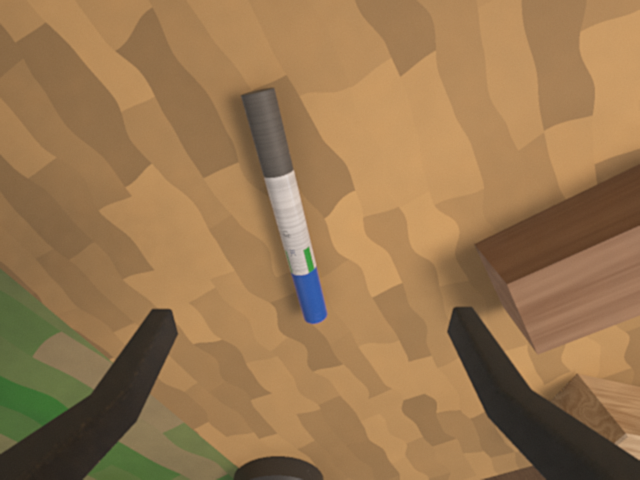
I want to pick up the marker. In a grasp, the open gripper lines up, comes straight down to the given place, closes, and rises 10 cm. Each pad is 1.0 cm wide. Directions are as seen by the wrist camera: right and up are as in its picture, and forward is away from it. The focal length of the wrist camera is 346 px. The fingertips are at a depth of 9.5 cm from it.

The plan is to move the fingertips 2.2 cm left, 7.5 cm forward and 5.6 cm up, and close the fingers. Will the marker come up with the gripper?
No.

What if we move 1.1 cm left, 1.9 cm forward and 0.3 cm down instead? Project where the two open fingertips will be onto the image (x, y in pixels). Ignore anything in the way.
(167, 317) and (395, 315)

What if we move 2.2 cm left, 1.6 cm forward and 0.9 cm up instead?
(128, 282) and (364, 281)
